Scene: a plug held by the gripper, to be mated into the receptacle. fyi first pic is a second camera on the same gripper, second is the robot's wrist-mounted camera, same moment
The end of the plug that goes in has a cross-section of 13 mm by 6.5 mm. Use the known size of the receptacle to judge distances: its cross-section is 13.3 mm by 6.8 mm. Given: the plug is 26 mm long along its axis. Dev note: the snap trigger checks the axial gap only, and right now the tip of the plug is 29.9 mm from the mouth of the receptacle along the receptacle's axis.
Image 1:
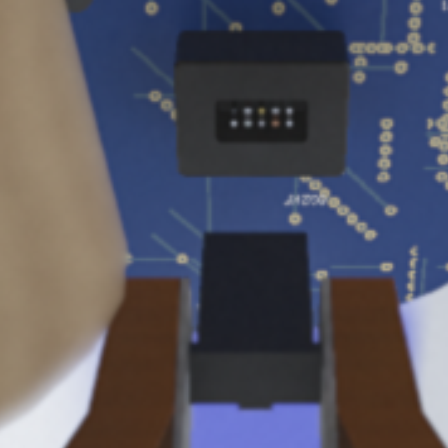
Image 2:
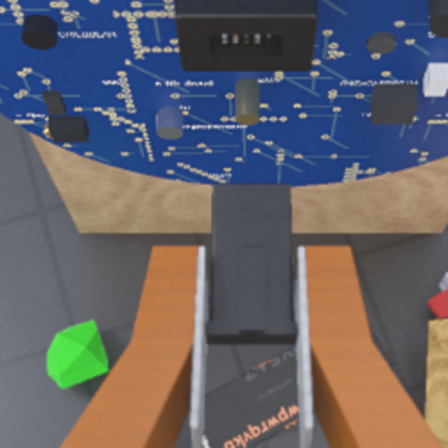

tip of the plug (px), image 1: (255, 252)
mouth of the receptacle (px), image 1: (261, 121)
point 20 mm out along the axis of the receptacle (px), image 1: (262, 191)
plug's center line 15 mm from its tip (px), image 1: (255, 322)
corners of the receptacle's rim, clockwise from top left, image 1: (215, 99), (308, 99), (307, 142), (215, 142)
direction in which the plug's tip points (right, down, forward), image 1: [0.00, -0.57, 0.82]
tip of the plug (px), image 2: (251, 190)
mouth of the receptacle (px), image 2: (246, 46)
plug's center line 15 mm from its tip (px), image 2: (251, 276)
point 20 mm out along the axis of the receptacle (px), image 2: (246, 145)
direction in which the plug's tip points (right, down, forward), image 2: [0.00, -0.94, 0.33]
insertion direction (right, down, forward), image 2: [0.00, -0.94, 0.33]
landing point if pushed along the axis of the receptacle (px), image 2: (251, 36)
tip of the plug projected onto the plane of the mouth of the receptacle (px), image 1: (255, 140)
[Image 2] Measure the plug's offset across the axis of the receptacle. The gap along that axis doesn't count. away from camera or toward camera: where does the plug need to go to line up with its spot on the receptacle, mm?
away from camera, 3.0 mm
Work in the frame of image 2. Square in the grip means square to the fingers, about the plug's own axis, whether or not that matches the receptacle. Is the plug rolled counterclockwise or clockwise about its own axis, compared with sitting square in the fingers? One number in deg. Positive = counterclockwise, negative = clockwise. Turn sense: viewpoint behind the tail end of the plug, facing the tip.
0.0
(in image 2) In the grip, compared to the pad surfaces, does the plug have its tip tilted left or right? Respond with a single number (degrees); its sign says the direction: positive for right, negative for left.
0.0
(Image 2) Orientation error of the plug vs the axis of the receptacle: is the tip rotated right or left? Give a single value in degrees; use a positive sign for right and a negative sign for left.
0.0
